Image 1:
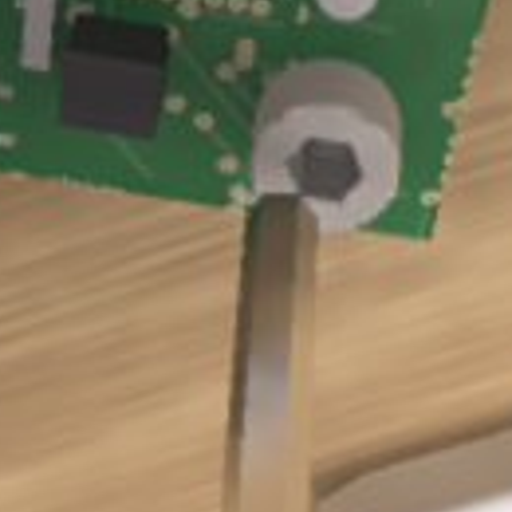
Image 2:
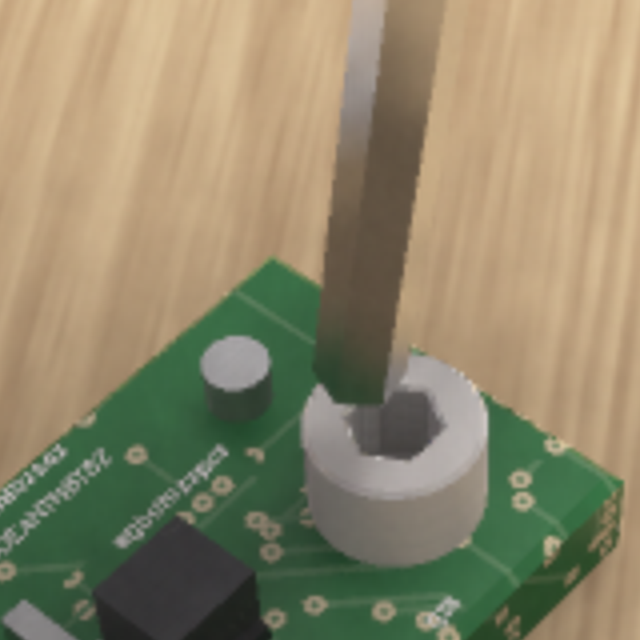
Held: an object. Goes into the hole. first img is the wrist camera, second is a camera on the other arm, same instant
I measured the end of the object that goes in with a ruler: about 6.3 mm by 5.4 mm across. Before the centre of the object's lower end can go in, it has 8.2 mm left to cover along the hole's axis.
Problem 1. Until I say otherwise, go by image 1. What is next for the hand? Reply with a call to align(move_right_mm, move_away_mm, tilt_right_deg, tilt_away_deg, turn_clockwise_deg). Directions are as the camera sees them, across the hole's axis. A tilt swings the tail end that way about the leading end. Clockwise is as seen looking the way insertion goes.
align(3.3, 0.3, -1, -7, 11)
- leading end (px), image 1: [281, 215]
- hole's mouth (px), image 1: [324, 171]
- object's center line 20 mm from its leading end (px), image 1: [271, 385]
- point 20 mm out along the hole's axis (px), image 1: [315, 303]
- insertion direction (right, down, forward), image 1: [0.00, -0.60, 0.80]
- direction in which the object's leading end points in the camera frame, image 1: [-0.01, -0.70, 0.71]
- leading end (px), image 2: [358, 375]
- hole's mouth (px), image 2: [394, 420]
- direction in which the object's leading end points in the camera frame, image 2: [-0.05, 0.50, 0.87]
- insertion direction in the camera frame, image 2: [0.07, 0.55, 0.83]
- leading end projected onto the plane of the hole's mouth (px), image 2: [362, 449]
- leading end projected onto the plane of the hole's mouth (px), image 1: [286, 165]

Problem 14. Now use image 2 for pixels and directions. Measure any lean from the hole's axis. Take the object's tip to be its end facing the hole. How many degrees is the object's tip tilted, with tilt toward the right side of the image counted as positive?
-6.6°
